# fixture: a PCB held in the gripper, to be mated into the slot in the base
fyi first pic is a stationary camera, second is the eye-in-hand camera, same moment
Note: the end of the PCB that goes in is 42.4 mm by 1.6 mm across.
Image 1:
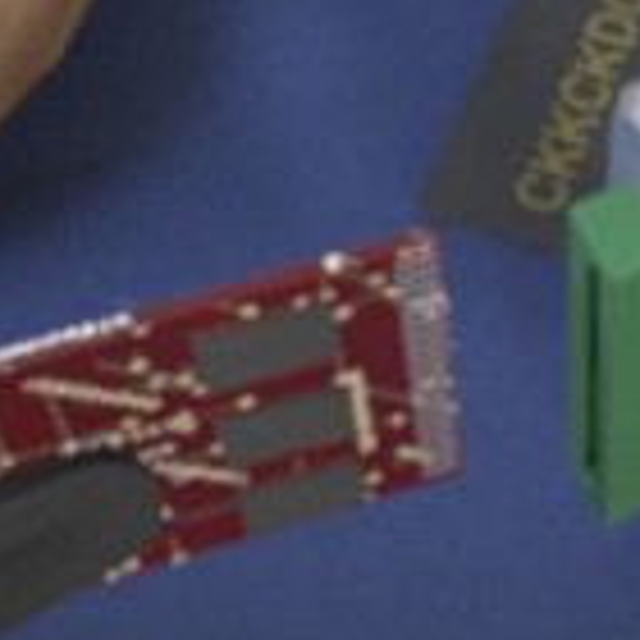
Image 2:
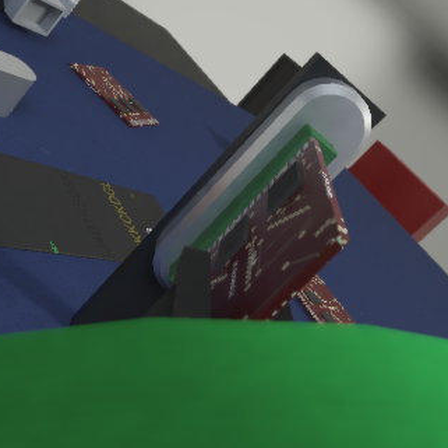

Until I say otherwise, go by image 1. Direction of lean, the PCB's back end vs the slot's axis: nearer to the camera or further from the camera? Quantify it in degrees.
further, 4.0 degrees
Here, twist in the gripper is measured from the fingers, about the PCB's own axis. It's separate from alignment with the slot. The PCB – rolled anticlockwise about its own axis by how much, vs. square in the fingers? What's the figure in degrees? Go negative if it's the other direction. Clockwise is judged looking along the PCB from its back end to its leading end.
-23.5
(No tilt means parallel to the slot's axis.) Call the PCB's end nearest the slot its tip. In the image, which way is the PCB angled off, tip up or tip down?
Tip down
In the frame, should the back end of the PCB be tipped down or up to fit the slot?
down
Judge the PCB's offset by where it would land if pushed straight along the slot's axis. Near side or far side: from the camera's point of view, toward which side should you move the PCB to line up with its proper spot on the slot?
Far side
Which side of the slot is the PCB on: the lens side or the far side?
the lens side
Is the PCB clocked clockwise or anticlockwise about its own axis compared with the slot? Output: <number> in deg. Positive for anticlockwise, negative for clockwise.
1.4
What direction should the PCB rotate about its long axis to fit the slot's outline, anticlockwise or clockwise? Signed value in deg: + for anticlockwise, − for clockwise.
-1.4
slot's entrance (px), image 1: [588, 381]
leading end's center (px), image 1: [449, 359]
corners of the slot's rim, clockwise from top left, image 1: [583, 251], [596, 273], [592, 492], [581, 473]
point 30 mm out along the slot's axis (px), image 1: [294, 519]
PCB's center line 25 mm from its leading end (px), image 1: [182, 439]
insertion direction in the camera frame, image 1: [0.87, -0.42, 0.24]
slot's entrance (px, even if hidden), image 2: [249, 220]
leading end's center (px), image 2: [245, 213]
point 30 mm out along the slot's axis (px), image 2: [262, 293]
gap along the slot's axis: 11.2 mm
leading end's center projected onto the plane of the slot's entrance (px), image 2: [242, 192]
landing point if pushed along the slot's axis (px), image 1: [557, 310]
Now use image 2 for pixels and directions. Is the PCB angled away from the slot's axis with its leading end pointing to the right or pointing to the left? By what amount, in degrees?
right, 5.8 degrees
